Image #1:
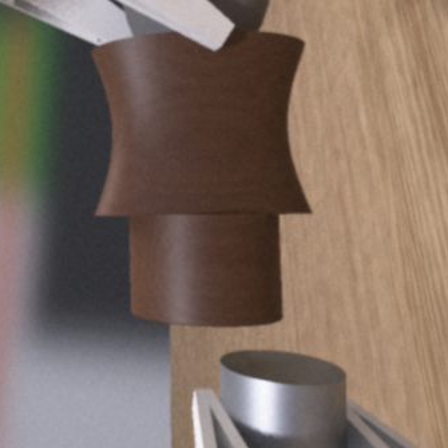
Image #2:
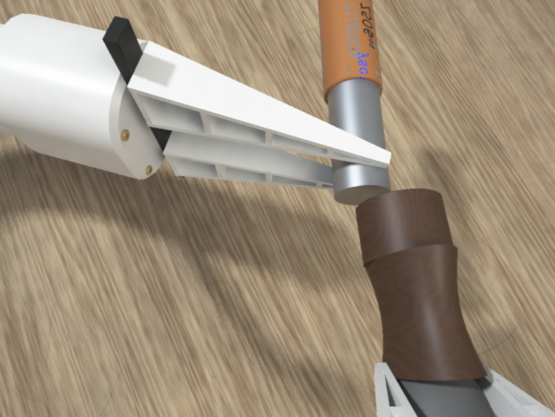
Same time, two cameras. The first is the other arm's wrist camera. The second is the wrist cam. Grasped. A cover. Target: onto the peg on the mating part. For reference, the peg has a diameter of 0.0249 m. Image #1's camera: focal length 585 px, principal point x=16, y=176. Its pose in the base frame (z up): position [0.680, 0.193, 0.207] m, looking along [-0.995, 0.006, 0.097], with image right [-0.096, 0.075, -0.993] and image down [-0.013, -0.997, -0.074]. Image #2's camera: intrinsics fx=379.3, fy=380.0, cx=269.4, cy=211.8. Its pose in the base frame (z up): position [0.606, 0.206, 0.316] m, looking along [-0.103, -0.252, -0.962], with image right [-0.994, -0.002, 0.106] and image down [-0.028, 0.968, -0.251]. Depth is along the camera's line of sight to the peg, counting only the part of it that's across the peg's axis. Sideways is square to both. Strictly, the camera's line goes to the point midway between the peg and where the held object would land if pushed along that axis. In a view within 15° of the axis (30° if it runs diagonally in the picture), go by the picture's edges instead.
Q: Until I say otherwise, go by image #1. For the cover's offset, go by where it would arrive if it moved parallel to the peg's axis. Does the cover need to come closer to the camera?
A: Yes.
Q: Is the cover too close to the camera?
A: No.
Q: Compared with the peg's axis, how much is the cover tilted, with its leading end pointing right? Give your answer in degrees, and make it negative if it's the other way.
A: +2
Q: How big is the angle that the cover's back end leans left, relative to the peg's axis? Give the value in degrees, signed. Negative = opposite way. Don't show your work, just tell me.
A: +2
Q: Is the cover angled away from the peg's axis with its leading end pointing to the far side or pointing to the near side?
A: Near side
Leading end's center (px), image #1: x=204, y=314
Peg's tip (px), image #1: x=280, y=365
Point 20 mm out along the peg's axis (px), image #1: x=280, y=273
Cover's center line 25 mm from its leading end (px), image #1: x=201, y=208
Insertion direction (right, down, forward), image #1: [0.00, 1.00, -0.01]
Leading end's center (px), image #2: x=397, y=204
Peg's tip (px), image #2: x=362, y=195
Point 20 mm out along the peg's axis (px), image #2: x=366, y=239
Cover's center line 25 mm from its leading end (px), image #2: x=408, y=265
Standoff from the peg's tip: 8.9 mm
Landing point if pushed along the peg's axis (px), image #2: x=394, y=184
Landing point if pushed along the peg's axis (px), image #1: x=204, y=352
